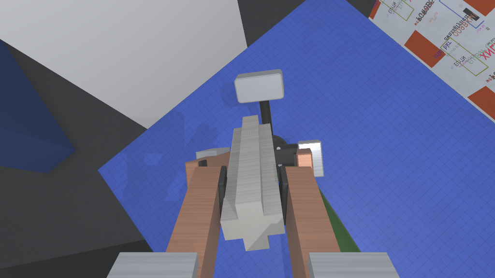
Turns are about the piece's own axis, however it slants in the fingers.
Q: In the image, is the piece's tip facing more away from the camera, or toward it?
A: Away

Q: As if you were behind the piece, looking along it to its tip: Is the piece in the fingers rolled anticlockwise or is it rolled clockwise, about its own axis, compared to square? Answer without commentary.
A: Anticlockwise
